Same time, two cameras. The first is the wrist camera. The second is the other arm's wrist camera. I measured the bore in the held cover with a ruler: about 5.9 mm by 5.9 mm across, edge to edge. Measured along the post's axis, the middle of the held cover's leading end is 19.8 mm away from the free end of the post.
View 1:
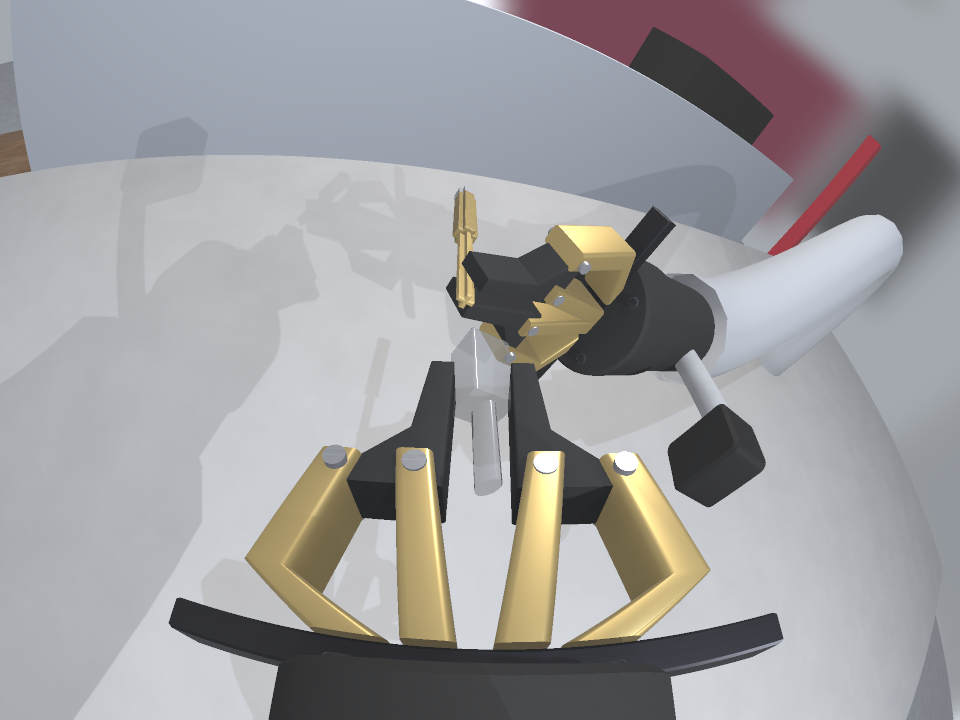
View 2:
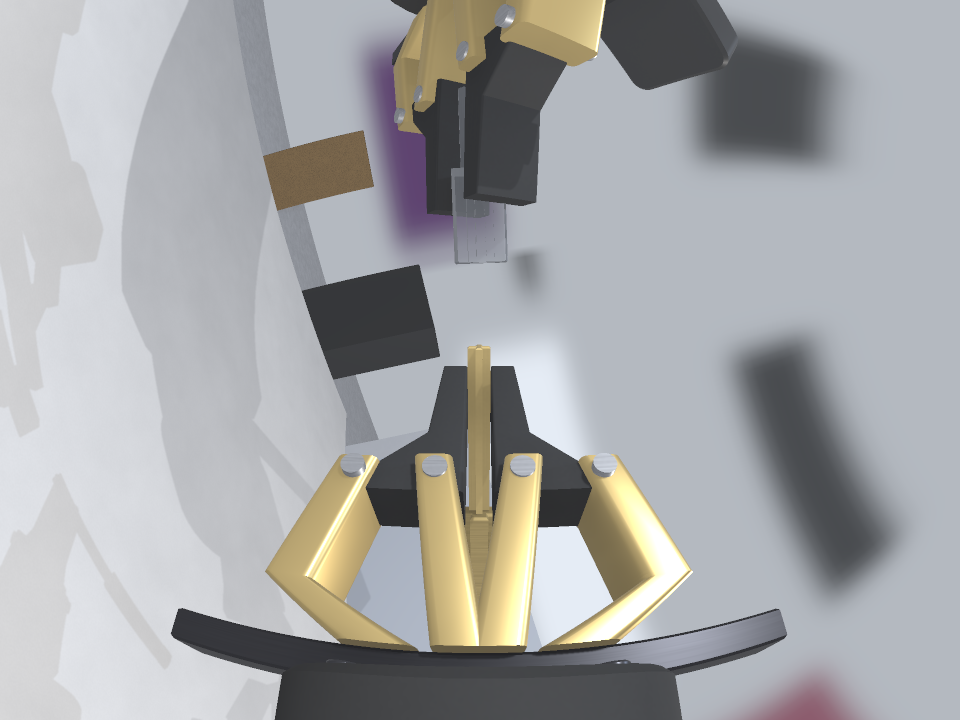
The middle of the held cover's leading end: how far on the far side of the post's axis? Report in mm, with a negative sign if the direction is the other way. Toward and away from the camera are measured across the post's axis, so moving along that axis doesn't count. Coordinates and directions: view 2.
-3.9
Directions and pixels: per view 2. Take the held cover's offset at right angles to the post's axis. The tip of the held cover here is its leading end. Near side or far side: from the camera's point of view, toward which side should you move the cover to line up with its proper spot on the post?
Far side
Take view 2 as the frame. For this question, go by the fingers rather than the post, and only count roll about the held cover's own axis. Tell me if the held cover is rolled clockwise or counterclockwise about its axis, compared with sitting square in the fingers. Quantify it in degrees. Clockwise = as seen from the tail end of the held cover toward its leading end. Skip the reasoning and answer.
Clockwise, 32°
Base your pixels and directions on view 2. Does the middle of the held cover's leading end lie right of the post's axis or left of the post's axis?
Right
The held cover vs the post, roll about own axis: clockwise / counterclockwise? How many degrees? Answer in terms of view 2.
Clockwise, 1°
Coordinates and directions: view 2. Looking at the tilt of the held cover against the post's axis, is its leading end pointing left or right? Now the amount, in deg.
Right, 2°
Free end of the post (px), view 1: [465, 302]
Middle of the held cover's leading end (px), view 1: [479, 348]
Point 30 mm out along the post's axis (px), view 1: [465, 371]
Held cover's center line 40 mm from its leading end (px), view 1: [488, 483]
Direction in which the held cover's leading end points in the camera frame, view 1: [-0.04, -0.70, 0.71]
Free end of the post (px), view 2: [479, 346]
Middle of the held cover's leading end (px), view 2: [481, 262]
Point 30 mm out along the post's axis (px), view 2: [479, 219]
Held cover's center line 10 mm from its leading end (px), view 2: [480, 218]
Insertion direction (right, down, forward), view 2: [0.00, 0.98, 0.22]
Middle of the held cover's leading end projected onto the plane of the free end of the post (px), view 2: [481, 349]
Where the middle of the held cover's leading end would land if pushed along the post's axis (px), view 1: [477, 305]
